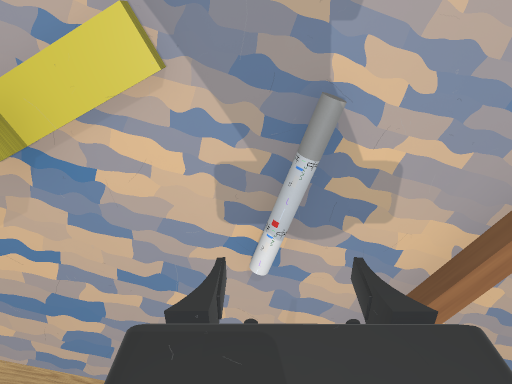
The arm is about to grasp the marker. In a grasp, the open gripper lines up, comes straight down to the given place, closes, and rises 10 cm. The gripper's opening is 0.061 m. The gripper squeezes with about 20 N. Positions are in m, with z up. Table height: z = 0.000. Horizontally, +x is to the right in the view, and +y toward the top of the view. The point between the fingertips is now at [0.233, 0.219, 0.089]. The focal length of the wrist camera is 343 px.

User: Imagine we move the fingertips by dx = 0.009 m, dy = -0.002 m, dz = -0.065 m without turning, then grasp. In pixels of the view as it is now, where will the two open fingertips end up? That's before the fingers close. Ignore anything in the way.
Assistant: [248, 205] and [342, 205]

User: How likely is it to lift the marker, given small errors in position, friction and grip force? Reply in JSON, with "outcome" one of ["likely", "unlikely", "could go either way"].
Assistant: {"outcome": "unlikely"}

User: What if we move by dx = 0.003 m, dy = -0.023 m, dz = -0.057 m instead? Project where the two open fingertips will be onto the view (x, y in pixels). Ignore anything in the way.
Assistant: [239, 240] and [331, 240]

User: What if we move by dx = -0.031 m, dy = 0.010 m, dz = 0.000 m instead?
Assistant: [160, 251] and [289, 251]
